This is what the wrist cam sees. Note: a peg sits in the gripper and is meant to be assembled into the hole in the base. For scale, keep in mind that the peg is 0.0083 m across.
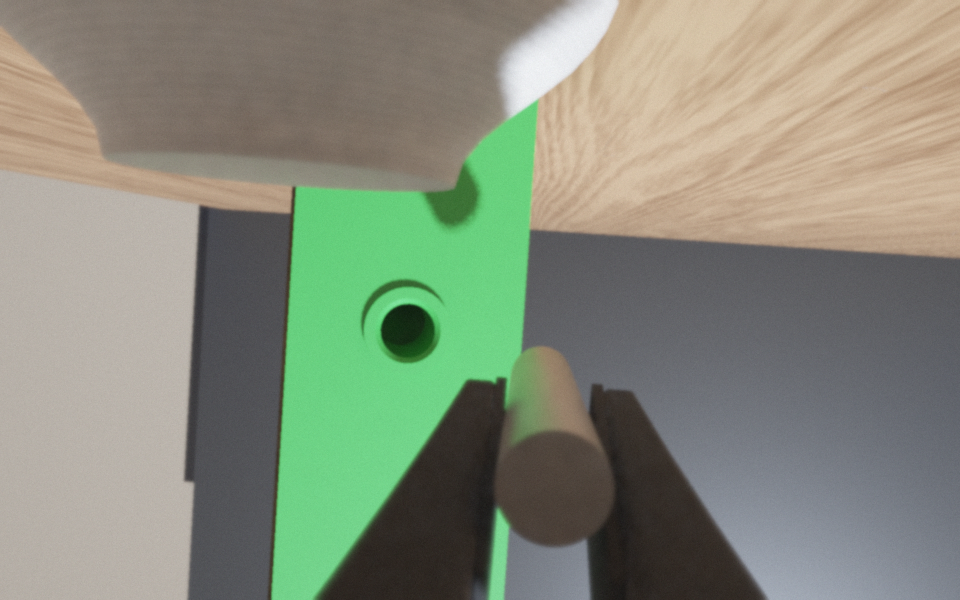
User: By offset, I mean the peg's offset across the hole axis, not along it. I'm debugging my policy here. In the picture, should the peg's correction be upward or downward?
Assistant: Upward
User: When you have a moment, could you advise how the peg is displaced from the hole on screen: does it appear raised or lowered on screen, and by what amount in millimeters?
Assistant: Lowered, 5 mm
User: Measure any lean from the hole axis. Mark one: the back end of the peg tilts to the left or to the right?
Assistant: left
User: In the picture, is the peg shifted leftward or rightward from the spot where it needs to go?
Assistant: It's shifted rightward.
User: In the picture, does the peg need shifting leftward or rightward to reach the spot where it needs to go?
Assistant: It needs shifting leftward.
